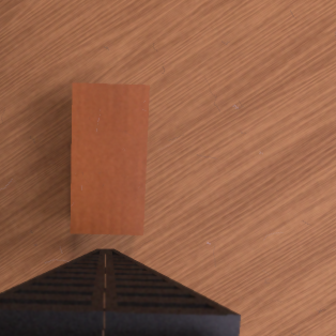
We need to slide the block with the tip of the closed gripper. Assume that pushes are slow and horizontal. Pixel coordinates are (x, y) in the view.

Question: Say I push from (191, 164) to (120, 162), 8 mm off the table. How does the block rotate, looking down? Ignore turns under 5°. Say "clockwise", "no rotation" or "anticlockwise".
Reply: no rotation
